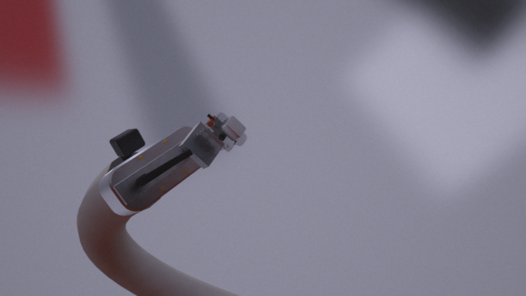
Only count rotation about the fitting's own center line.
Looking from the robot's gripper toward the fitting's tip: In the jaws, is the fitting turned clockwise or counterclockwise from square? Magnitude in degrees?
16 degrees clockwise
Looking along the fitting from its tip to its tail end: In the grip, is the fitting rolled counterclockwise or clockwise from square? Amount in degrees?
16 degrees counterclockwise
